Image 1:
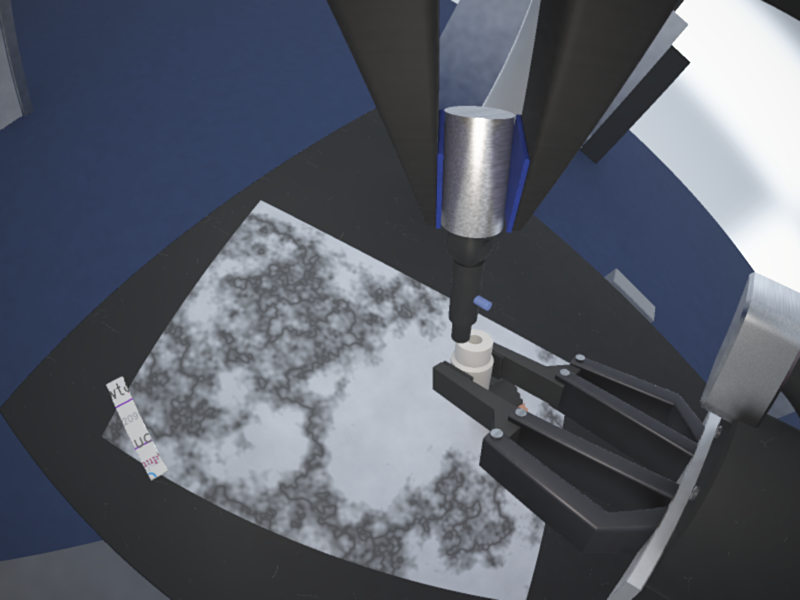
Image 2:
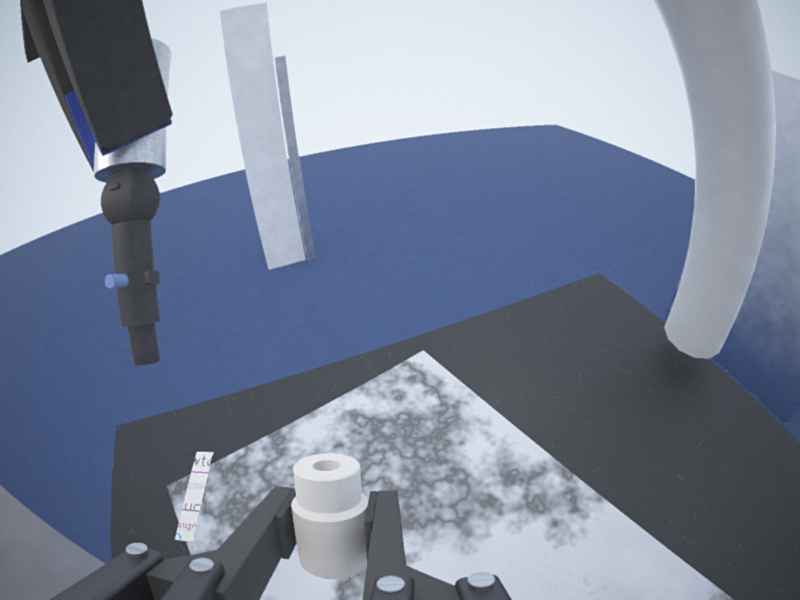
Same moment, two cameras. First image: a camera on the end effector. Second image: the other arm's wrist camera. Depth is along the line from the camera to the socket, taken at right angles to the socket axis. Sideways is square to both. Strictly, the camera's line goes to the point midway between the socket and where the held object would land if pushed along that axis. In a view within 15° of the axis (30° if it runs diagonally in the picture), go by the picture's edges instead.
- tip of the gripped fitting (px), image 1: (460, 337)
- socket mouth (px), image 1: (474, 339)
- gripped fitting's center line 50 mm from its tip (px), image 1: (474, 191)
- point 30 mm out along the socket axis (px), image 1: (481, 279)
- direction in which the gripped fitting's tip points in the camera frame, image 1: [0.01, 0.80, 0.60]
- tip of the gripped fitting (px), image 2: (147, 362)
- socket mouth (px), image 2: (326, 465)
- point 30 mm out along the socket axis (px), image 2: (319, 348)
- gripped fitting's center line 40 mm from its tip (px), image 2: (130, 178)
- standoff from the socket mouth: 29.0 mm
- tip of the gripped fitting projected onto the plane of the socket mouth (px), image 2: (165, 485)
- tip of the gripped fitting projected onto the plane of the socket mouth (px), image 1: (453, 400)

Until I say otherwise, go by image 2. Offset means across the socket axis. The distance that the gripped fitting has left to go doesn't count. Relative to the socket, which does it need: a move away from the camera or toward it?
away

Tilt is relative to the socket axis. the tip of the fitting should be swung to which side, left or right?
left

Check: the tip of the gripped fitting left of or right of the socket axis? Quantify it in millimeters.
left, 40.2 mm

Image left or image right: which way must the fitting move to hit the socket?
Image right

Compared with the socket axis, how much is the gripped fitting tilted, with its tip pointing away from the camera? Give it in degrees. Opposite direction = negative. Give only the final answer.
2.3

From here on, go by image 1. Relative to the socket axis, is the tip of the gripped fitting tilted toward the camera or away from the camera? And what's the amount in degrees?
away, 6.4°

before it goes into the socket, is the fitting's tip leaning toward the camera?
no
